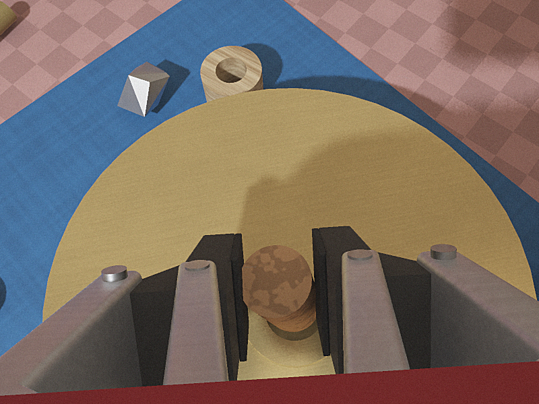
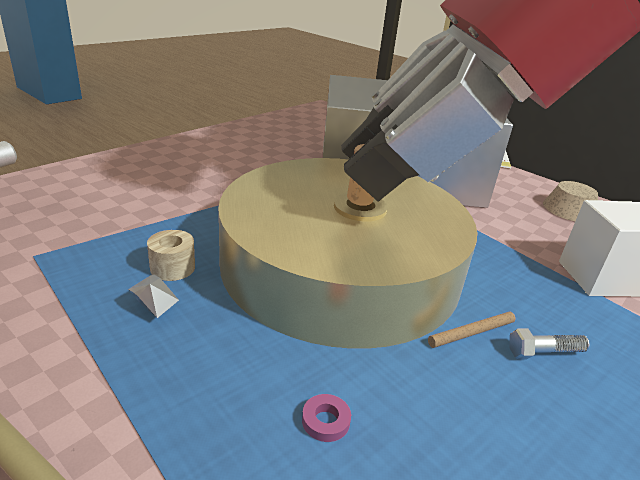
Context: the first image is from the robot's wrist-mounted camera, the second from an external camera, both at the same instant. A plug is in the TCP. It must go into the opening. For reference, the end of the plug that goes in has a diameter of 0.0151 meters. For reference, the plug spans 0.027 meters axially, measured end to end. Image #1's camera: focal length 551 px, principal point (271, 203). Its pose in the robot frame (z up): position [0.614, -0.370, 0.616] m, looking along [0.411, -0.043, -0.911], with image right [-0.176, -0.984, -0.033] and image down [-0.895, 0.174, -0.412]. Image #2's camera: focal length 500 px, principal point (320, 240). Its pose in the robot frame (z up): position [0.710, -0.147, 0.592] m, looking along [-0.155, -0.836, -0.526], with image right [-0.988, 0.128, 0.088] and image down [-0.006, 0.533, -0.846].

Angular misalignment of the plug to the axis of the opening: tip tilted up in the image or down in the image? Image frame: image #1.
Up
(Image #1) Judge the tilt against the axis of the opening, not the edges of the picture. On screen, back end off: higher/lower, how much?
Lower, 3°
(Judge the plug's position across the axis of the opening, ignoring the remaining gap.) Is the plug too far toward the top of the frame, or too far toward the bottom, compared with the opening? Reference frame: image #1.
Too far toward the top
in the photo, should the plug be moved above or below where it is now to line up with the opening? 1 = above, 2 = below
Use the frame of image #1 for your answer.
2
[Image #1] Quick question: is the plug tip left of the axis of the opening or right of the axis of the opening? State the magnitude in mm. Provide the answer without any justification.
Left, 0.4 mm
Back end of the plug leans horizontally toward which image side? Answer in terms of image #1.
Left
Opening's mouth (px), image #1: (294, 311)
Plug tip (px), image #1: (292, 304)
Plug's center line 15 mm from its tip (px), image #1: (283, 292)
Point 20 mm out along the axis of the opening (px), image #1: (294, 291)
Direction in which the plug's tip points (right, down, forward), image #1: [0.18, 0.36, 0.92]
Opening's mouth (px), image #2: (360, 203)
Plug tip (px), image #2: (360, 197)
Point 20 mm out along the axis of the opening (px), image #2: (366, 169)
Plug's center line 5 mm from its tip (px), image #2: (362, 189)
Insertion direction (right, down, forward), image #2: [-0.09, 0.85, 0.53]
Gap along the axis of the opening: 3.9 mm
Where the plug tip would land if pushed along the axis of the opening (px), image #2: (359, 204)
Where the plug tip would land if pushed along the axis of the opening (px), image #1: (292, 308)
